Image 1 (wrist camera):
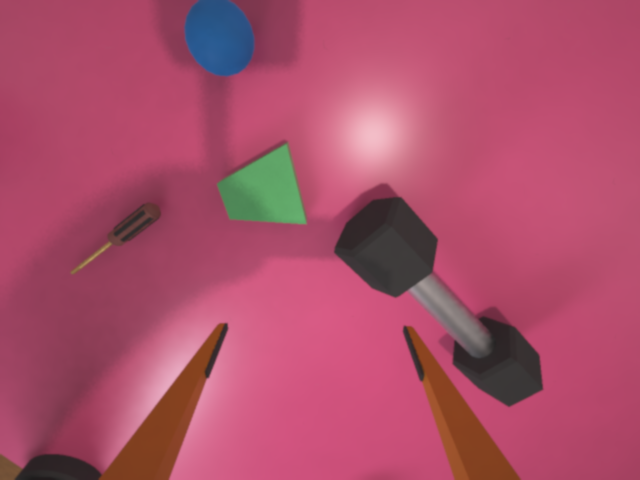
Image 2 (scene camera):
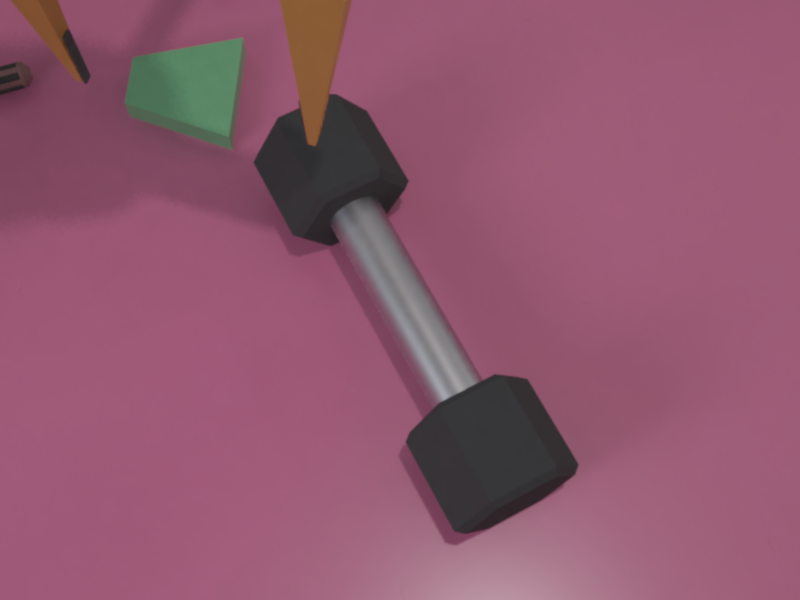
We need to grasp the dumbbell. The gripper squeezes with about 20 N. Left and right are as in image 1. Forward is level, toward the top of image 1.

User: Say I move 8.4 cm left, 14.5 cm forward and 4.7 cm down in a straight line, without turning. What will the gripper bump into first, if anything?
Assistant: Nothing
